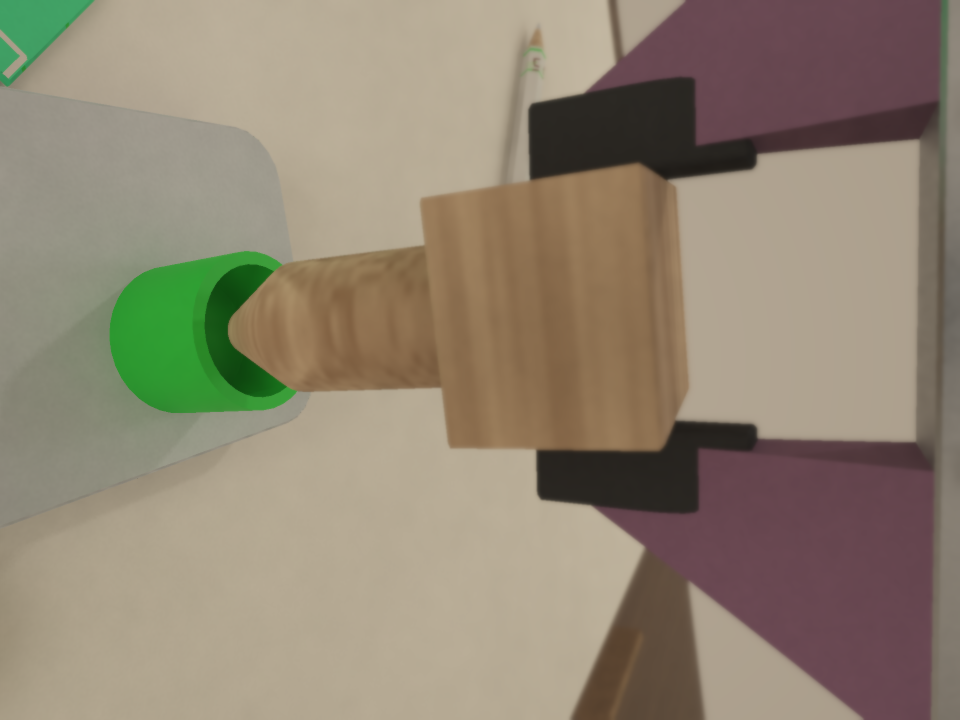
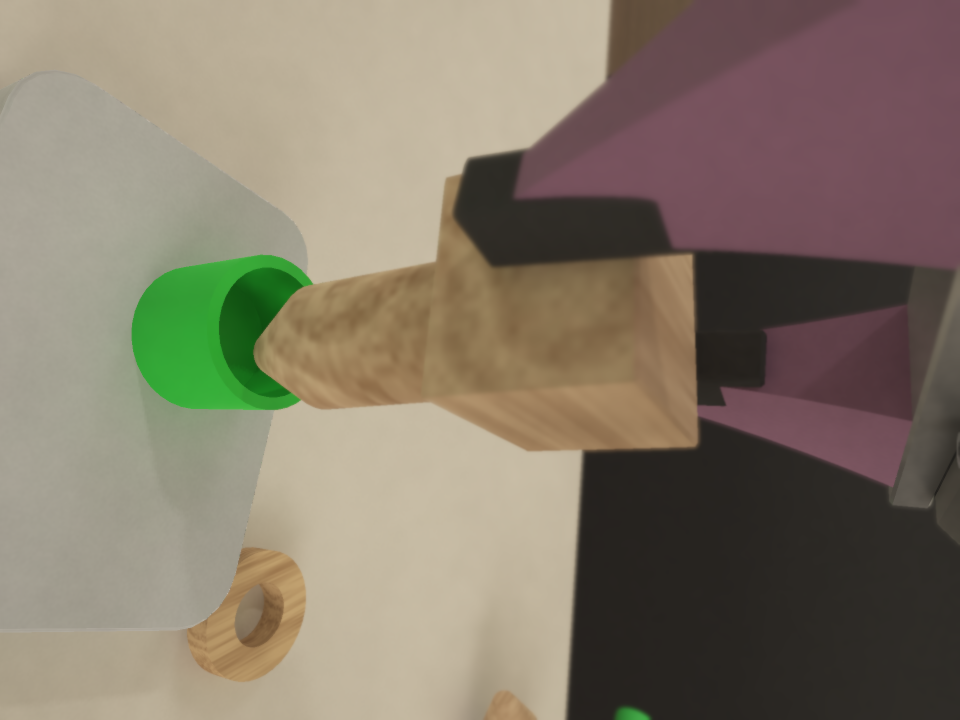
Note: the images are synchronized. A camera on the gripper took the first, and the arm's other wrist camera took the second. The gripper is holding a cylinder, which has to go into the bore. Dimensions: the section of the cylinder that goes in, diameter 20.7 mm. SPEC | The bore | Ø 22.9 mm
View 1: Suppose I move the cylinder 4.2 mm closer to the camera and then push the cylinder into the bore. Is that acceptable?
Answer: Not yet. That move goes the wrong way. Swing the cylinder's back end 4° closer to the camera, pivoting on its leading end. Shift the cylinder 4.2 mm farther from the camera. Then guide it straight in.
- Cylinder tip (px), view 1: (242, 331)
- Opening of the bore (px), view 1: (260, 330)
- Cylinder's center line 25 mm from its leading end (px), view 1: (371, 321)
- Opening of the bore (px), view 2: (274, 332)
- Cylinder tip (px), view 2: (268, 354)
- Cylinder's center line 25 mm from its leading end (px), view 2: (385, 338)
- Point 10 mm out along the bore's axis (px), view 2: (315, 329)
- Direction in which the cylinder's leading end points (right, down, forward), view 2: [-0.88, 0.09, 0.47]
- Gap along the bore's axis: 0.4 mm
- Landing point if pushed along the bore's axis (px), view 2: (266, 354)
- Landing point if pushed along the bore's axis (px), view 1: (241, 331)
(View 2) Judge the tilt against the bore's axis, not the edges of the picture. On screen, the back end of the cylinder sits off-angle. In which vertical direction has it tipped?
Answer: Up
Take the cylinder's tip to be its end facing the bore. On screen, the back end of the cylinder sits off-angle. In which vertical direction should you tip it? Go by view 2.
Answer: Down
